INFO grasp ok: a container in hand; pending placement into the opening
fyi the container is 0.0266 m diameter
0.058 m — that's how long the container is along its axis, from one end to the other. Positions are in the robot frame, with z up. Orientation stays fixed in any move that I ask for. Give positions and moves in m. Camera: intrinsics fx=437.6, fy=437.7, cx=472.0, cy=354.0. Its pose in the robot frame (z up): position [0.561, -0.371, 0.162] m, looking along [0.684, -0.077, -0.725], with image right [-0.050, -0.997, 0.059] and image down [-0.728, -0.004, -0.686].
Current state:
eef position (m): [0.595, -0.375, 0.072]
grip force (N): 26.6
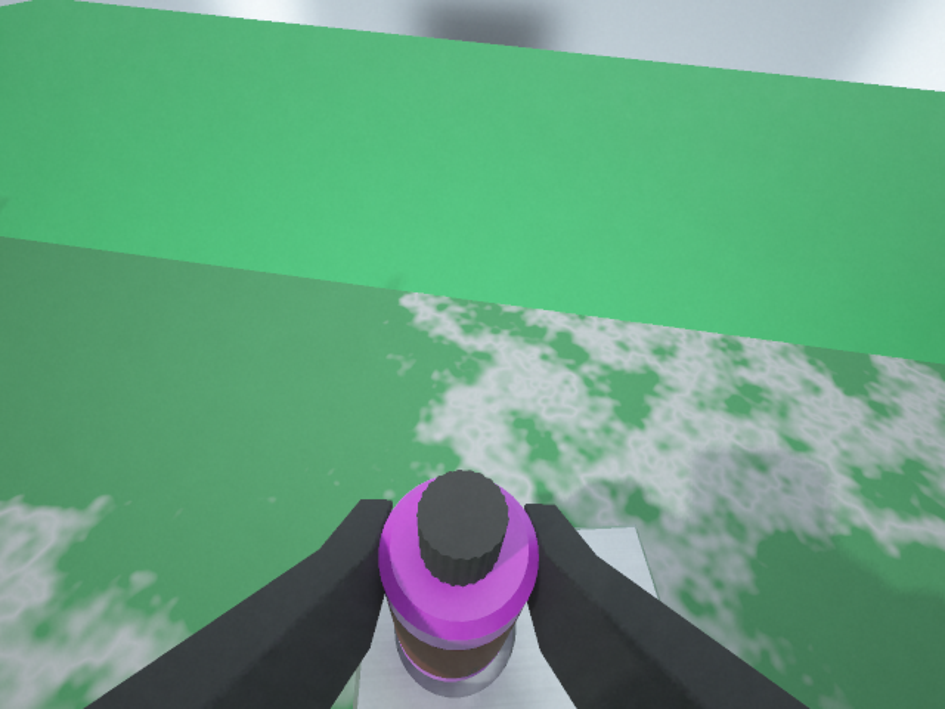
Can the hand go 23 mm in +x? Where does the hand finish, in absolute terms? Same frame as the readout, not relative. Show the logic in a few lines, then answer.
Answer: Now at [0.595, -0.375, 0.072]
Move by [0.023, 0.000, 0.000]
x: 0.595 + 0.023 = 0.618
y: -0.375 + 0.000 = -0.375
z: 0.072 + 0.000 = 0.072
Answer: [0.618, -0.375, 0.072]

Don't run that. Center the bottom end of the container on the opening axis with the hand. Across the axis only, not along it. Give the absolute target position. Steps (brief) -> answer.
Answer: Now at [0.595, -0.375, 0.072]
Move by [0.000, -0.001, 0.000]
x: 0.595 + 0.000 = 0.595
y: -0.375 - 0.001 = -0.376
z: 0.072 + 0.000 = 0.072
Answer: [0.595, -0.376, 0.072]
